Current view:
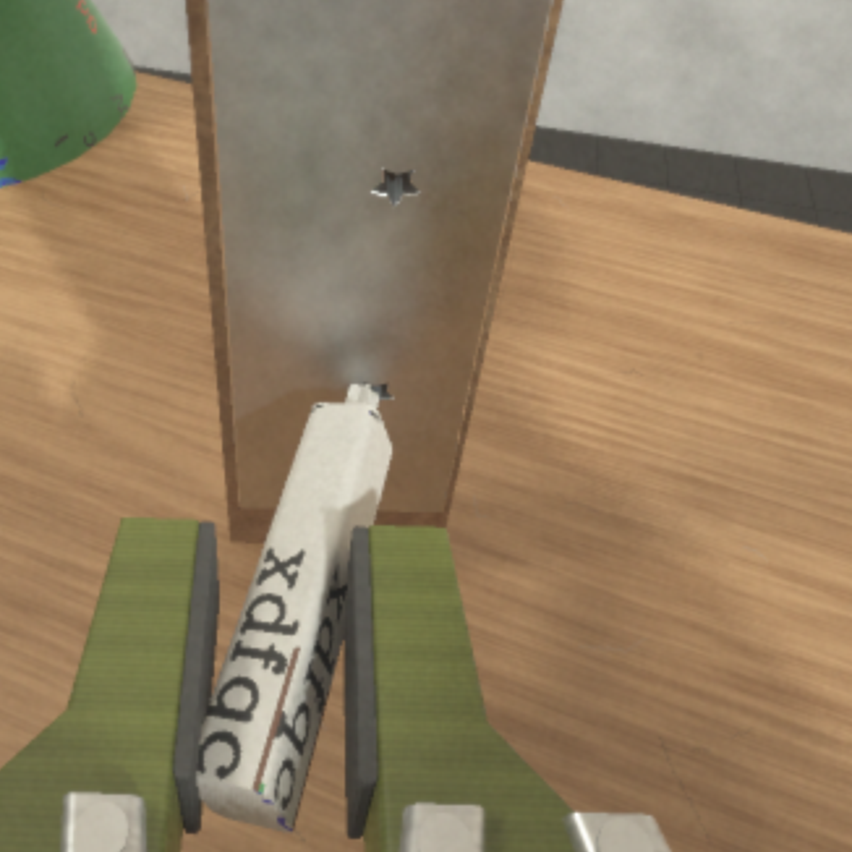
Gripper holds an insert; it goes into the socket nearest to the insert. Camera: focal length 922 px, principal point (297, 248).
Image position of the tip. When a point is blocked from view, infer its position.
(364, 391)
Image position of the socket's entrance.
(374, 393)
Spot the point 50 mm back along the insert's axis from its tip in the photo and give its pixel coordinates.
(248, 773)
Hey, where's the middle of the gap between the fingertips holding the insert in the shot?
(282, 563)
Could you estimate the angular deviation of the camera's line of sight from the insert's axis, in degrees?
52°
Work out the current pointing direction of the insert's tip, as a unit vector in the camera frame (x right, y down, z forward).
[0.28, -0.65, 0.70]
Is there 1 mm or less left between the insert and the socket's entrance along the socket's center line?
yes
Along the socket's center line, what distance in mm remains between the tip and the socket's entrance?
1 mm
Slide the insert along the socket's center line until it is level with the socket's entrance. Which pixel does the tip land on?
(364, 388)
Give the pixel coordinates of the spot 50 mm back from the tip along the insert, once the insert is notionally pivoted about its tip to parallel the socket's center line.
(380, 796)
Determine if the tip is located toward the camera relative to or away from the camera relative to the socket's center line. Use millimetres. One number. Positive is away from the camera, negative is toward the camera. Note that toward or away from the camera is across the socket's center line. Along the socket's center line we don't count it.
-1
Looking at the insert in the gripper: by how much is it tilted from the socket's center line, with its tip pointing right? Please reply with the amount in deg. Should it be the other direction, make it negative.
15
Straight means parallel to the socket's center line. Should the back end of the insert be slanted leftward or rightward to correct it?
It should be slanted rightward.
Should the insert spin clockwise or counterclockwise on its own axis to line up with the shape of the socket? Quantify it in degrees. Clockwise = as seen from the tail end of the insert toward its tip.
Can't tell exactly from this view: somewhere between 29° clockwise and 3° counterclockwise. A closer look or another angle would help.
